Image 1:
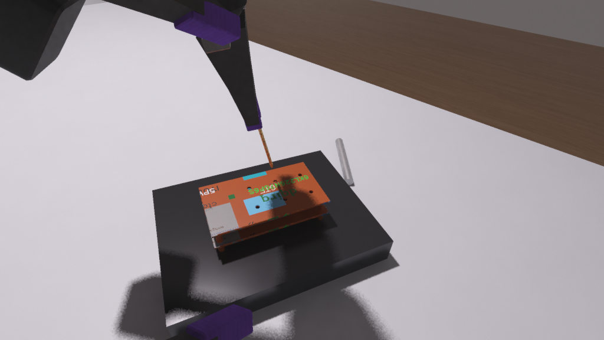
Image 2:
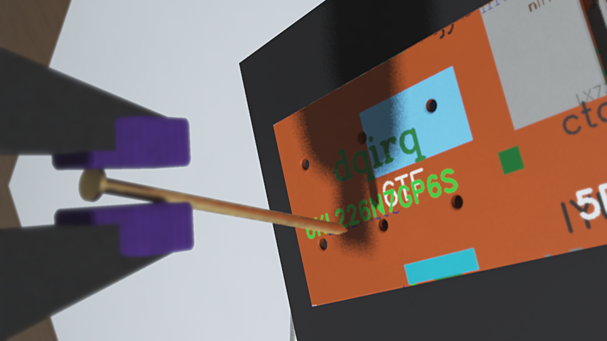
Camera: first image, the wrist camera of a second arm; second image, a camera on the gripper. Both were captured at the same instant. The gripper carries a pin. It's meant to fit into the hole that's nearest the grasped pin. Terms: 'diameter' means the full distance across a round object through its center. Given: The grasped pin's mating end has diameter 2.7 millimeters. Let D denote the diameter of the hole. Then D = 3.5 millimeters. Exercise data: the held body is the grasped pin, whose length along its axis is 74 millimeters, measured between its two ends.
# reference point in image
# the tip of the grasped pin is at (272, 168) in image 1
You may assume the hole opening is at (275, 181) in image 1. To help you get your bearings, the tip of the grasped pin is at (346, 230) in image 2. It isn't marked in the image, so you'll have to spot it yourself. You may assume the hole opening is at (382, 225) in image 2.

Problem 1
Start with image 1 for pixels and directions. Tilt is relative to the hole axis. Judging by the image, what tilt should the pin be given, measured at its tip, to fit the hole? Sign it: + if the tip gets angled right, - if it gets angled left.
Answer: -10°
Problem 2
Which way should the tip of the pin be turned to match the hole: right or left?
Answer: Left
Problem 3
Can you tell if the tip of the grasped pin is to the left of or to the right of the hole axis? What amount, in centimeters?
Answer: left, 0.2 cm
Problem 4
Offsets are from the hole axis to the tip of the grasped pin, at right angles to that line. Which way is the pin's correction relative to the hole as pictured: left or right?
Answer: Right
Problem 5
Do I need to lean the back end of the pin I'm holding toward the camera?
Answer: No.
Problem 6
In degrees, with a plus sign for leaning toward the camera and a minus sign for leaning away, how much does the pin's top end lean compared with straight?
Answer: +12°
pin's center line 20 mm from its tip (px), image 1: (267, 153)
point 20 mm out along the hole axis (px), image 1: (274, 164)
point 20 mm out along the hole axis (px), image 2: (328, 232)
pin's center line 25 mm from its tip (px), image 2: (283, 218)
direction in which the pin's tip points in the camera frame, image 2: [0.60, 0.17, 0.78]
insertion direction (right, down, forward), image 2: [0.74, -0.03, 0.67]
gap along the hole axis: 1.6 cm
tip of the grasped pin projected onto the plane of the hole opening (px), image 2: (388, 225)
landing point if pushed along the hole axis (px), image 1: (272, 181)
